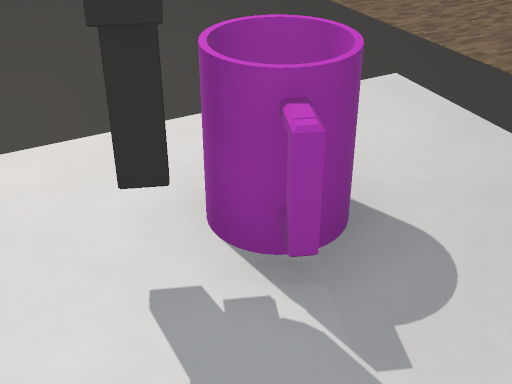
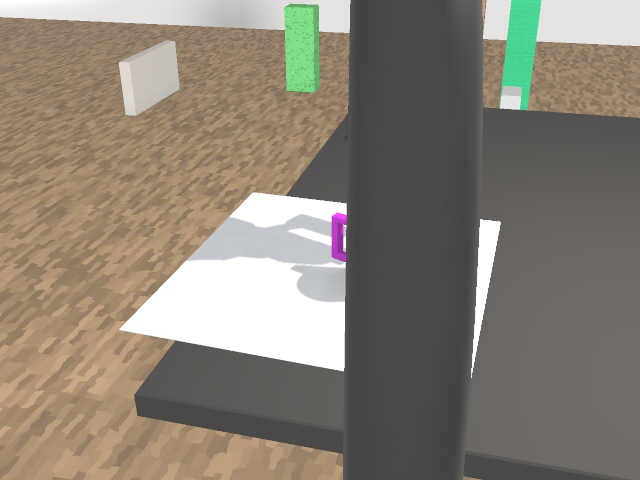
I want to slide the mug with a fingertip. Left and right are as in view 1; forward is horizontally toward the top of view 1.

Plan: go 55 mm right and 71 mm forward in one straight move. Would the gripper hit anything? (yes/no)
yes
